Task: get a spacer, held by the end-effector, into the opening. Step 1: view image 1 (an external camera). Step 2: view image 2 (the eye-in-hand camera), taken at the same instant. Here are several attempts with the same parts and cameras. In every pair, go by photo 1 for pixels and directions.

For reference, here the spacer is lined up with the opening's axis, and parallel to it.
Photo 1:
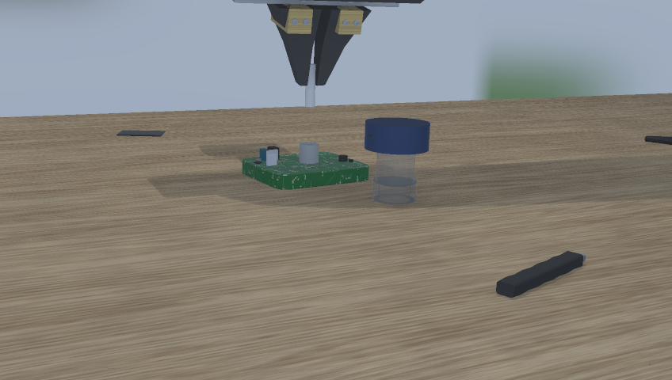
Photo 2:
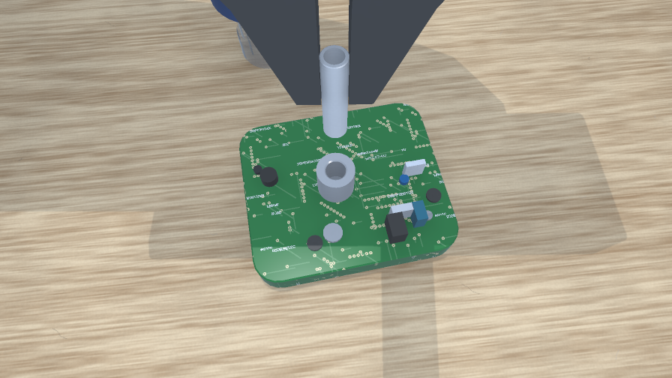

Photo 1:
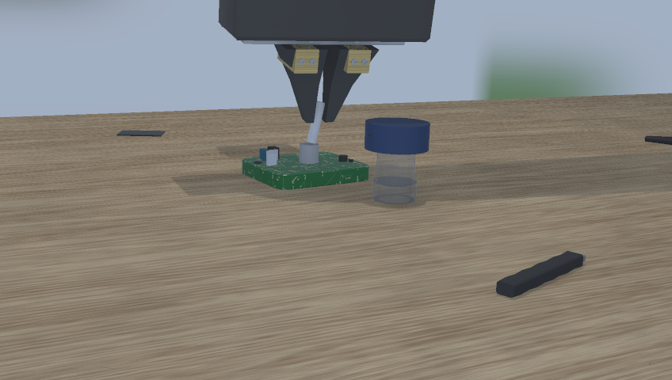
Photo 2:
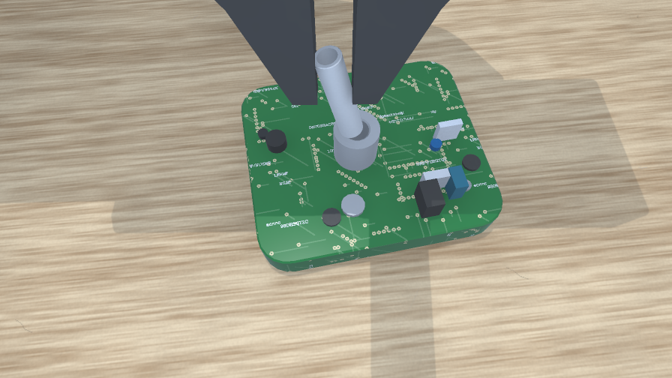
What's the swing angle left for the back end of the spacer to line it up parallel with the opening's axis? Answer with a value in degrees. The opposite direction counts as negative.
12
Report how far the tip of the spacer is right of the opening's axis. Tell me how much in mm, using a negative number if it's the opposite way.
1.6
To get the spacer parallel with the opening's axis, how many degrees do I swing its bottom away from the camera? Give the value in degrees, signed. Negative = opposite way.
4
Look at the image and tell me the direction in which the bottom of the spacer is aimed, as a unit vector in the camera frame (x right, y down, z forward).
[-0.22, 0.96, 0.15]

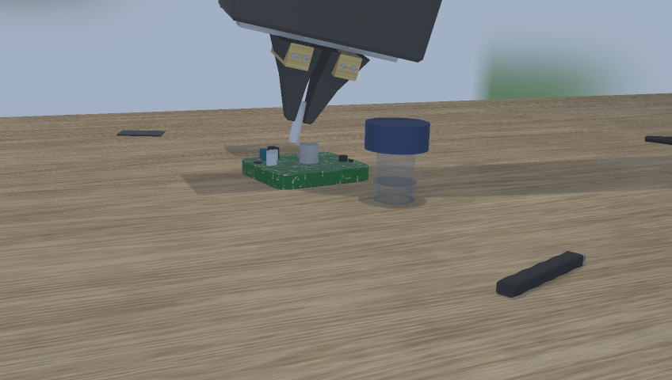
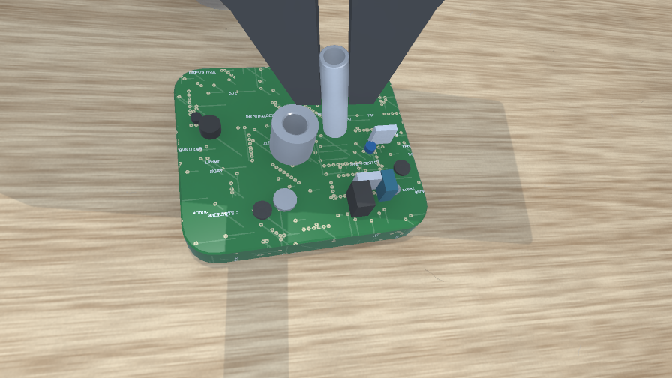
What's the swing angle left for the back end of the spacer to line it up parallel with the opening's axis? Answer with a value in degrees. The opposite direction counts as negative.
11
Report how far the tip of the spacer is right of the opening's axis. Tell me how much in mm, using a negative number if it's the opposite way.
-11.7
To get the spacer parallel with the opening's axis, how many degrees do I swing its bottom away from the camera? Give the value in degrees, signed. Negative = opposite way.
4
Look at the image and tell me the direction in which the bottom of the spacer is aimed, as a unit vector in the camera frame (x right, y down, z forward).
[-0.21, 0.97, 0.15]

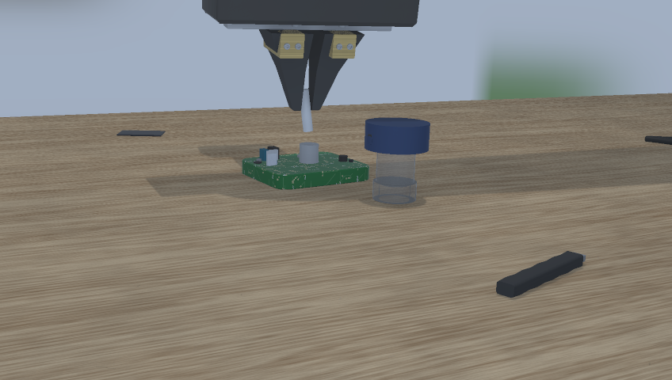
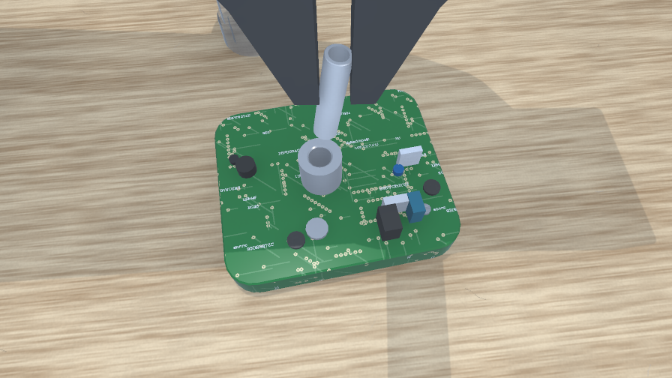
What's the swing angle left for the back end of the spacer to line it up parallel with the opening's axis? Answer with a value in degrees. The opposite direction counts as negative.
-7
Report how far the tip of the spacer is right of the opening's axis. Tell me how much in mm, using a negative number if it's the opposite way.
-0.9
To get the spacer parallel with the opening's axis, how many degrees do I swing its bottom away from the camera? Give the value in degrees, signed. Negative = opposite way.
-3
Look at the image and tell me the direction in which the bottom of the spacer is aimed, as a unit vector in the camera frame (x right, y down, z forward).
[0.10, 0.95, 0.28]

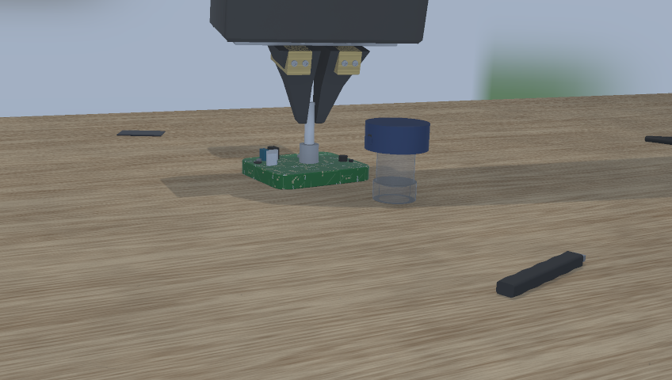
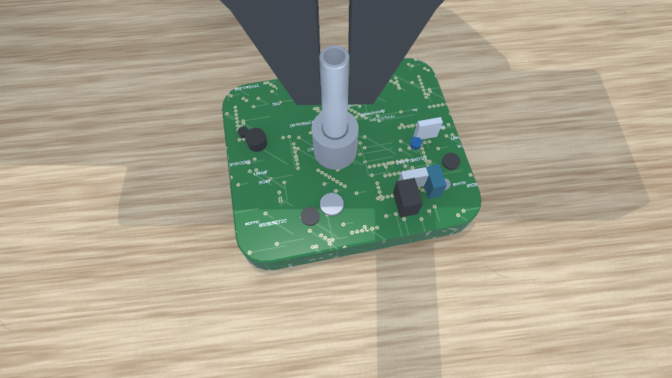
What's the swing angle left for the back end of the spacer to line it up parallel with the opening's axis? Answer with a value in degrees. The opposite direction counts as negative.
0
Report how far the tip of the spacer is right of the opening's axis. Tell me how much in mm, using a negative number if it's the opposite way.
0.0
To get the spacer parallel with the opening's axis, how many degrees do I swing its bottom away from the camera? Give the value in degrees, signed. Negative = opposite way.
0
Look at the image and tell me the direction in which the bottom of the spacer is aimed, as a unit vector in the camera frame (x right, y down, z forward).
[-0.03, 0.97, 0.23]

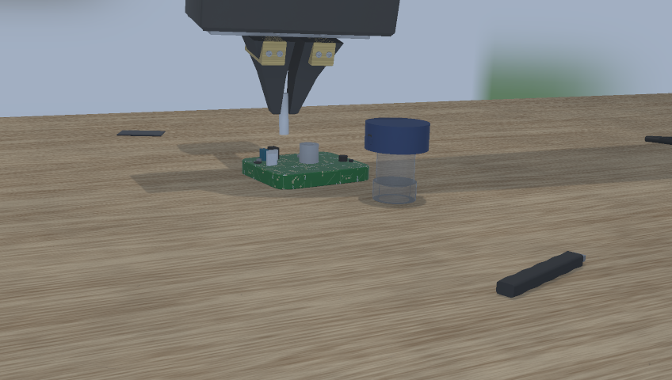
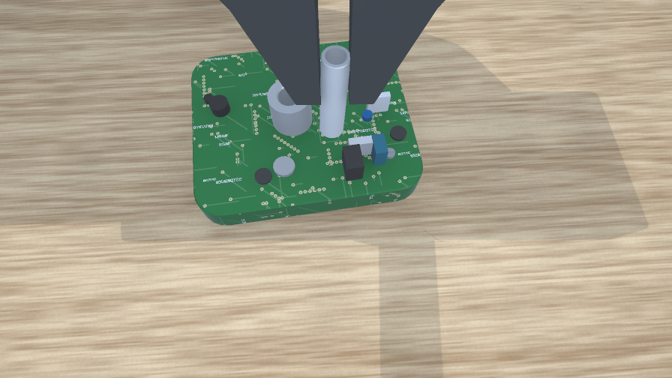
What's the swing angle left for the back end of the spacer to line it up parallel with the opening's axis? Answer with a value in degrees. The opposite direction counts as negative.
-2
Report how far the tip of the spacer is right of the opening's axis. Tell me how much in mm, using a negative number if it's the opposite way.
-19.0
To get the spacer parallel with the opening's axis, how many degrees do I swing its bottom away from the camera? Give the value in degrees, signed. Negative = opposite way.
-1
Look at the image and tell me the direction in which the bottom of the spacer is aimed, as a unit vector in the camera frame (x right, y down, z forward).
[0.00, 0.97, 0.25]
